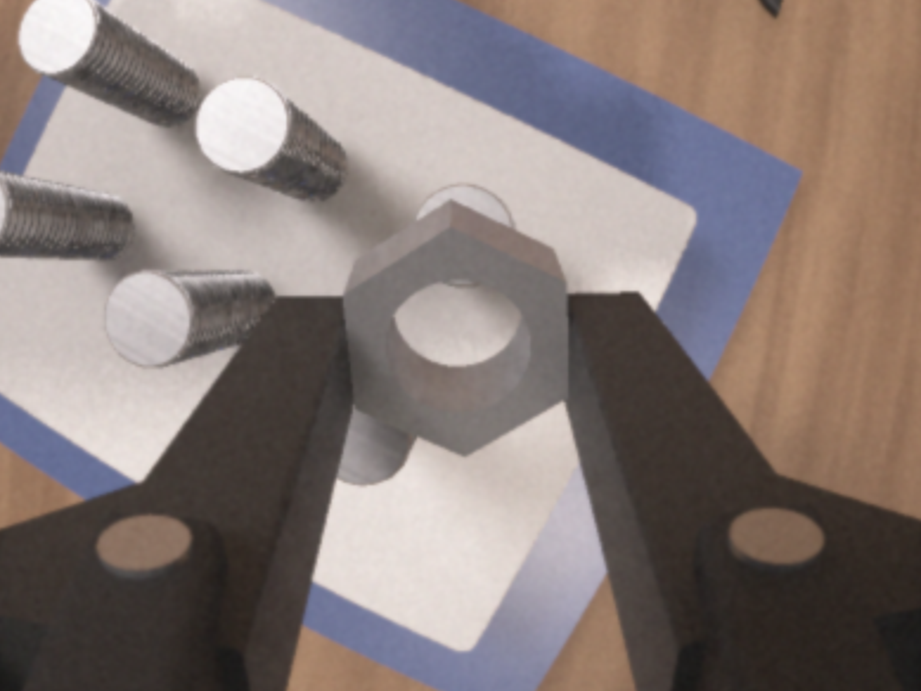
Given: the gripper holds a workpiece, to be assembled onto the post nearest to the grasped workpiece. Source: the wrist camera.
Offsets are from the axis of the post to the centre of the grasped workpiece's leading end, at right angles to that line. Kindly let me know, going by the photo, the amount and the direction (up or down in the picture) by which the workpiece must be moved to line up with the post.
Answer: Up, 7.5 mm
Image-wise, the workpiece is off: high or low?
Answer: Low
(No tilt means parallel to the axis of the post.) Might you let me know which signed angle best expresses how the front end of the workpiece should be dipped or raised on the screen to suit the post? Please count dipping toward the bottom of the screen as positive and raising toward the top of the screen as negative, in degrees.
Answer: +18°
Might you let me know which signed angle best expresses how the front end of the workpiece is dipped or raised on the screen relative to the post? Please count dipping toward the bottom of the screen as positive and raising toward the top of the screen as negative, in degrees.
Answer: -18°
